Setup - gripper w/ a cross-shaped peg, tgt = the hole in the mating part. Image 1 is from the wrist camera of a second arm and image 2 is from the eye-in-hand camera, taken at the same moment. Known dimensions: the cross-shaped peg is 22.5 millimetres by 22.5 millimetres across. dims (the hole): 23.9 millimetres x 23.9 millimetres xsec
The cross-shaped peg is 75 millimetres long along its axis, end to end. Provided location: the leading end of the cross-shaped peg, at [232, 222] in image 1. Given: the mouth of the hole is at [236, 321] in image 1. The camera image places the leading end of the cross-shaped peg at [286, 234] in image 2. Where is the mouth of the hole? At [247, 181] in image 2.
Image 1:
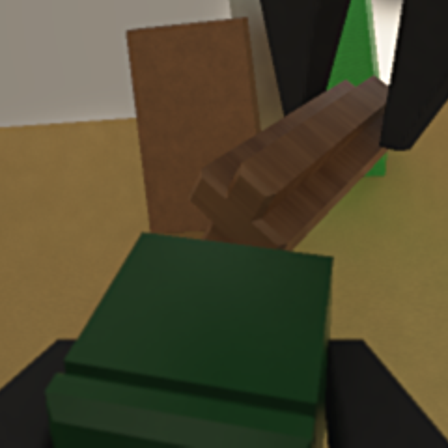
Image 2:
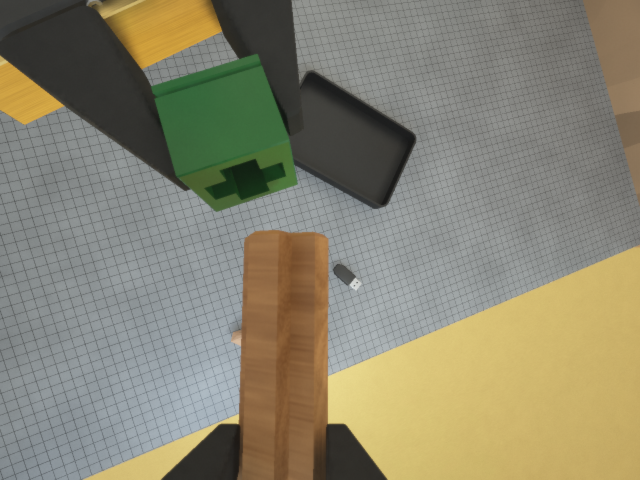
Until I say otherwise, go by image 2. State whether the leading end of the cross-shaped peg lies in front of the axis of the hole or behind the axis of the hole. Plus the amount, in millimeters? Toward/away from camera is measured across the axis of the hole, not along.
in front, 3.2 mm
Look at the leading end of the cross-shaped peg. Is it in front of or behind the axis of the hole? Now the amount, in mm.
in front, 3.2 mm
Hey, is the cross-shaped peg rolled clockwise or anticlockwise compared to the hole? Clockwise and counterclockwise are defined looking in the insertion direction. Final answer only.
anticlockwise
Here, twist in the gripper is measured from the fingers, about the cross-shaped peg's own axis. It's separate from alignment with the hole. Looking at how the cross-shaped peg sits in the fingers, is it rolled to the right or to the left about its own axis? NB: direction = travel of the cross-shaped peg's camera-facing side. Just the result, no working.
left
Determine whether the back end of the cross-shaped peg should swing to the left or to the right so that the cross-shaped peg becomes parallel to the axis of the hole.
right
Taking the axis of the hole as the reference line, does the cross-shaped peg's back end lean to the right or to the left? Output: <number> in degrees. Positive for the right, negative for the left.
-20
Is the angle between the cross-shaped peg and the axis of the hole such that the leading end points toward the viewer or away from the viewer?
toward
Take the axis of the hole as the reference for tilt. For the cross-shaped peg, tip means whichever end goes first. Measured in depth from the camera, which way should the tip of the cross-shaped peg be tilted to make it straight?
Away from the camera
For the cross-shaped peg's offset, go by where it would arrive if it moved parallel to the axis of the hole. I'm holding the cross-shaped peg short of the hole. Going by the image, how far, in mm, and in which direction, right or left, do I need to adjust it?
5.8 mm, left
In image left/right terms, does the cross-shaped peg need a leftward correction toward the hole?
Yes
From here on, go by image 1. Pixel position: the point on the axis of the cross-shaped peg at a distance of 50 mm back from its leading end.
[336, 138]
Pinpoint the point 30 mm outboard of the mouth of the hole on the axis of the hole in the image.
[270, 208]
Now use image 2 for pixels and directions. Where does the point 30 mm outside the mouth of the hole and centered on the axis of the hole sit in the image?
[278, 273]
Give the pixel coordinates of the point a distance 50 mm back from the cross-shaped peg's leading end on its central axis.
[283, 418]
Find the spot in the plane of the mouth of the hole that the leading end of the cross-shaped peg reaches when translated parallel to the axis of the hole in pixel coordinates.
[264, 171]
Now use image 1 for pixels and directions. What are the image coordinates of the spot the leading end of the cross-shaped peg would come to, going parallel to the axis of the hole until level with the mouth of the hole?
[201, 301]
